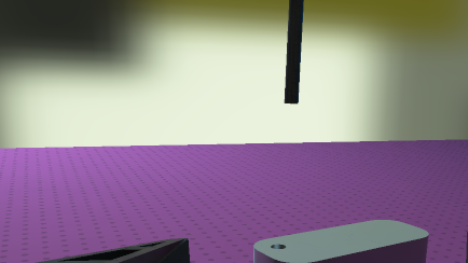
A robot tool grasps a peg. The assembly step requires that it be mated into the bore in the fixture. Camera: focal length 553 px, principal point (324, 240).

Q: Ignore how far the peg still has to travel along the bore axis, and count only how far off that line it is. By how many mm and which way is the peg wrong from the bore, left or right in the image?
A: 2.7 mm right
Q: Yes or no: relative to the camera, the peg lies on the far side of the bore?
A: Yes
